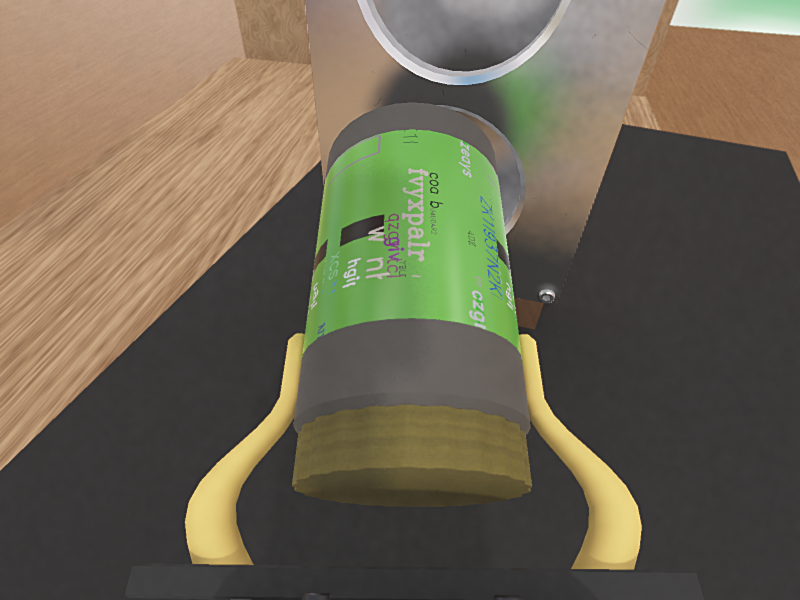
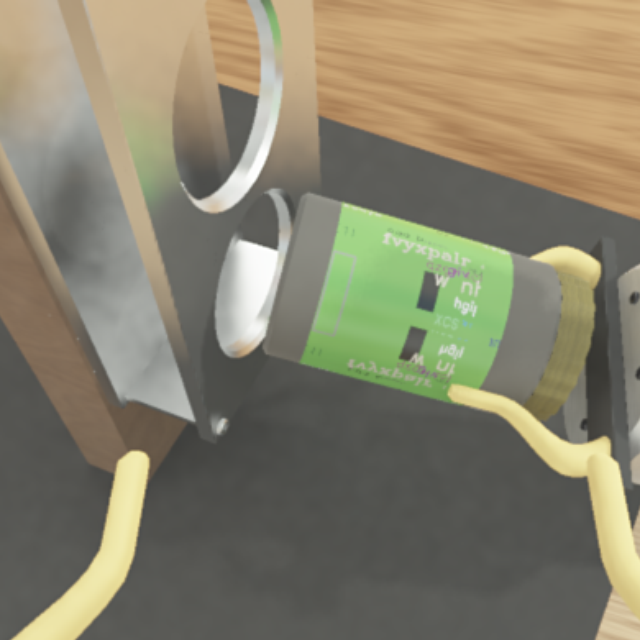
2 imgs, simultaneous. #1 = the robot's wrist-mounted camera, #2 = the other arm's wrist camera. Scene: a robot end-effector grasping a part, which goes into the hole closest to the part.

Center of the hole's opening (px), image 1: (439, 189)
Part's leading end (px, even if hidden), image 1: (411, 170)
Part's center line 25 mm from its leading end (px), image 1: (411, 225)
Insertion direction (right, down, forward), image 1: [0.27, -0.67, 0.69]
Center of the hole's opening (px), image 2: (259, 275)
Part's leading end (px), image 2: (281, 273)
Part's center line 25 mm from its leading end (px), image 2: (348, 291)
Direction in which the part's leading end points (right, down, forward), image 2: [-0.96, -0.25, -0.13]
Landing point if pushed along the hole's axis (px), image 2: (245, 261)
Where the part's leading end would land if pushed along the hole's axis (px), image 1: (421, 151)
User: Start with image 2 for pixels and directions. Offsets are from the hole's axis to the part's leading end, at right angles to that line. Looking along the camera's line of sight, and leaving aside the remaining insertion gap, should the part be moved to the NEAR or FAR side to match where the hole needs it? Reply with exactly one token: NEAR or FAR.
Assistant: FAR
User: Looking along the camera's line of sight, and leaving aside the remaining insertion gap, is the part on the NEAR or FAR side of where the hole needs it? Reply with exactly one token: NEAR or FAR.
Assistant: NEAR
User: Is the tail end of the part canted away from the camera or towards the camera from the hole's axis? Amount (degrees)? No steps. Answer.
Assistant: 20.7 degrees away
